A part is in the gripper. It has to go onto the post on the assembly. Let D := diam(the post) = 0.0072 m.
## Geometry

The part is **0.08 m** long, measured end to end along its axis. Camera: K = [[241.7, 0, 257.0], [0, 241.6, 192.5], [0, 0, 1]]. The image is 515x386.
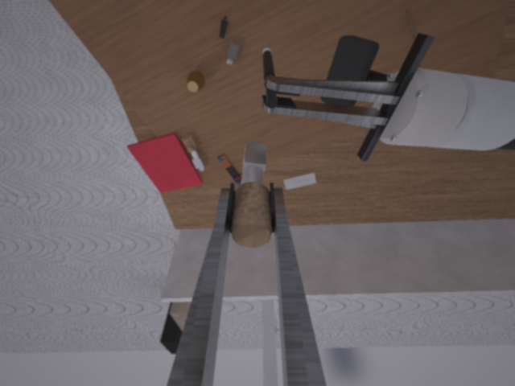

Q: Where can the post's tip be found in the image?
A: (272, 104)
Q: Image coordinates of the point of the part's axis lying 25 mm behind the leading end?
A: (253, 168)
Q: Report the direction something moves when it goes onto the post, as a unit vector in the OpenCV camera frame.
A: [0.01, -0.67, 0.75]
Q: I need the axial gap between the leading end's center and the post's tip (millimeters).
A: 2 mm
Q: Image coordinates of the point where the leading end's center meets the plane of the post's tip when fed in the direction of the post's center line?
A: (254, 146)
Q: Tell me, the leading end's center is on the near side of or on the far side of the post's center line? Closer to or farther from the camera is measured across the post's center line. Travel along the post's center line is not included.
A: far side
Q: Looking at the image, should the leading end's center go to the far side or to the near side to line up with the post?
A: near side
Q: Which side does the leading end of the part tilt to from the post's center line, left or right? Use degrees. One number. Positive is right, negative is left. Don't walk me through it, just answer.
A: 0
